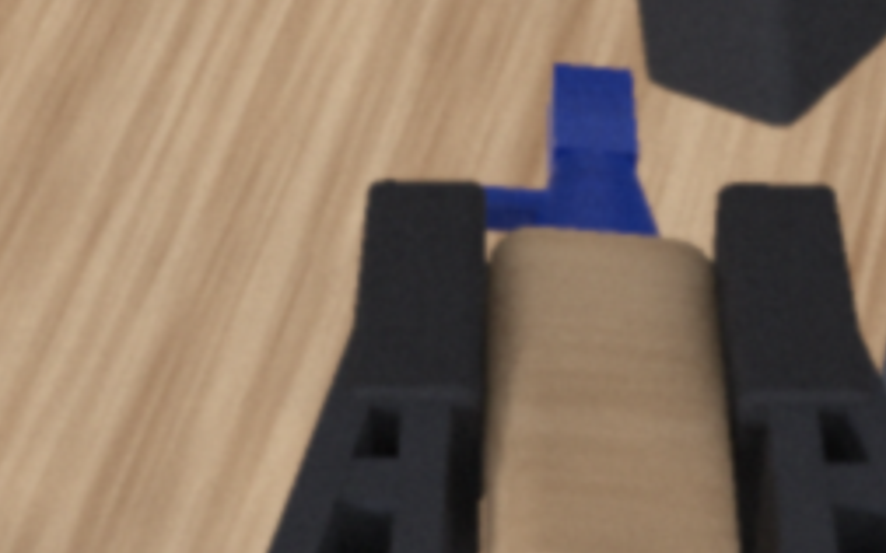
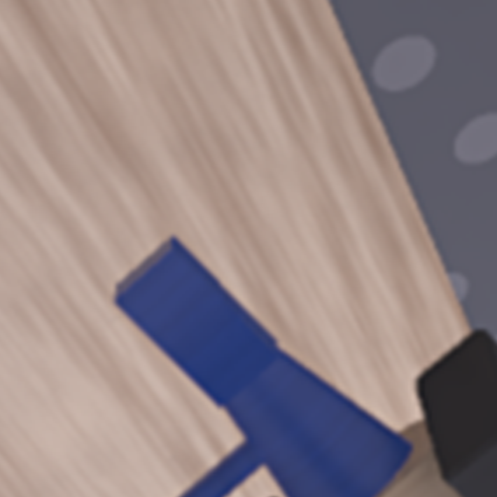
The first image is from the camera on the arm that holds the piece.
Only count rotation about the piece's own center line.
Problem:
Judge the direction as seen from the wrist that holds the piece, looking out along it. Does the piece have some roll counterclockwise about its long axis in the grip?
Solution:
no

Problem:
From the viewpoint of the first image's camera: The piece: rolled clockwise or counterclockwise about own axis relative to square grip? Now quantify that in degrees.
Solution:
clockwise, 4.9°

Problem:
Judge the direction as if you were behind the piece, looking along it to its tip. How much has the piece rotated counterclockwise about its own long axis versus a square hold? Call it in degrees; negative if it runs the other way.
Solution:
-4.9
